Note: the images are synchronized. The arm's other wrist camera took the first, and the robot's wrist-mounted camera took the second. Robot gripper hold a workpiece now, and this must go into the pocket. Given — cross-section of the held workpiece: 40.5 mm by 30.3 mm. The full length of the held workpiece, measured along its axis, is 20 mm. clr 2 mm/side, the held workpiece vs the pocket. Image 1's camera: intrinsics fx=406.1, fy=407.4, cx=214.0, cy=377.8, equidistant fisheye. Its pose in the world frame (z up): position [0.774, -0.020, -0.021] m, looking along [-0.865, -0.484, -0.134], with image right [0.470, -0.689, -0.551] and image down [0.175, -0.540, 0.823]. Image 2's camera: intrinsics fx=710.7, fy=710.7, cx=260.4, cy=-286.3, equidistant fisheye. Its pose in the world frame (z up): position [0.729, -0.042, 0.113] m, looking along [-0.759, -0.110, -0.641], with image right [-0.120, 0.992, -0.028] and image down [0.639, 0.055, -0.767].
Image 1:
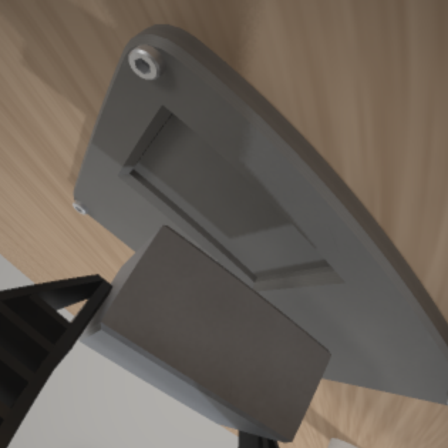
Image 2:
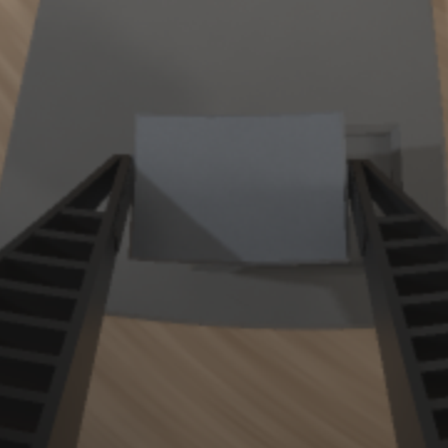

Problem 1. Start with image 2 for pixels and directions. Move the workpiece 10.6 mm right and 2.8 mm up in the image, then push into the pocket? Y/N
No. Tilt the workpiece's tail end 4° right and 6° up in the image, pivoting on its leading end. Turn it 2° clockwise, as seen from its tail end. Then make that move, and slide it straight in.
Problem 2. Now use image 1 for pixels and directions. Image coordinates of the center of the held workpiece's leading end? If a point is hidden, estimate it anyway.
(220, 302)
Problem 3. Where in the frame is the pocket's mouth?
(218, 218)
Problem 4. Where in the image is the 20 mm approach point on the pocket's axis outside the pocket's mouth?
(165, 288)
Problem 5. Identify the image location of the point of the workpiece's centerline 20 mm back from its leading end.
(174, 386)
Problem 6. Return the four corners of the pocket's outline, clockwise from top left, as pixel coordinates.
(167, 116), (333, 277), (251, 287), (124, 178)
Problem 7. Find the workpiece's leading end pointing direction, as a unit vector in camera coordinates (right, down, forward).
[0.46, -0.87, 0.20]
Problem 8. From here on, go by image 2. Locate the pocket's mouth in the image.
(298, 198)
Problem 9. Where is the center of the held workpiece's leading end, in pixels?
(249, 198)
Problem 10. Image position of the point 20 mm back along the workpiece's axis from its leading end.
(237, 188)
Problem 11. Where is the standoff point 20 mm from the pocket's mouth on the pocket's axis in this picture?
(300, 181)
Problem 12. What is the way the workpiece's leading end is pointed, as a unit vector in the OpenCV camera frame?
[0.10, 0.70, 0.71]
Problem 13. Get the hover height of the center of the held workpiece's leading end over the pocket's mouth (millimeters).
15.8 mm
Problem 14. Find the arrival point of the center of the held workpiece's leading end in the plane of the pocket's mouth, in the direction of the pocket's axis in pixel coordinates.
(252, 210)
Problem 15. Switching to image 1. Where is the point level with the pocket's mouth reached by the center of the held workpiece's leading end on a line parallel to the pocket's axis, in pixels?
(259, 247)
